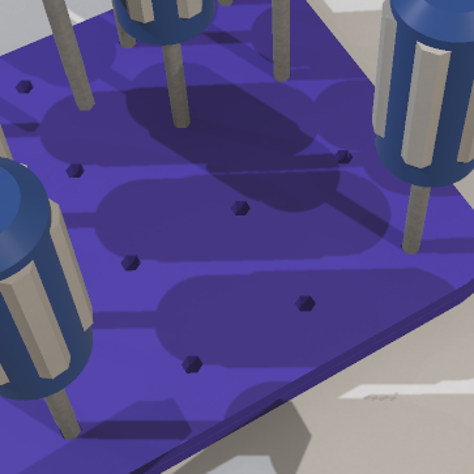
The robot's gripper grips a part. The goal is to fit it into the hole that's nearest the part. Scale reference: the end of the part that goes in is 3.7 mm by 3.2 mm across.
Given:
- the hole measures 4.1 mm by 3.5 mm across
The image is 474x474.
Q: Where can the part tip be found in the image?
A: (85, 104)
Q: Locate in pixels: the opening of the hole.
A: (75, 170)
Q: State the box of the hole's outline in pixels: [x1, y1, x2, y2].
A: [65, 163, 84, 177]
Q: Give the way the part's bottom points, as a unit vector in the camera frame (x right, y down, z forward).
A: [0.01, 0.55, 0.83]
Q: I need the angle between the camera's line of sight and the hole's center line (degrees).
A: 35 degrees
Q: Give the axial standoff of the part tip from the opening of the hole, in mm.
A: 22.9 mm
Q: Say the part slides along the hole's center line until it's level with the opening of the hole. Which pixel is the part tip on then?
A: (102, 170)
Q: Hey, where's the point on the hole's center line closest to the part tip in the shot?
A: (56, 104)
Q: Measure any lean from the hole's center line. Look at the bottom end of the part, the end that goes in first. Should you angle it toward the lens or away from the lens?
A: away
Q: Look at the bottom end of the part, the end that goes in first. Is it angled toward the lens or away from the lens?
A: toward
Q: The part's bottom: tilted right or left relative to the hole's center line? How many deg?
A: Right, 2 degrees
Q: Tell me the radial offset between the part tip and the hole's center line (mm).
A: 5.7 mm
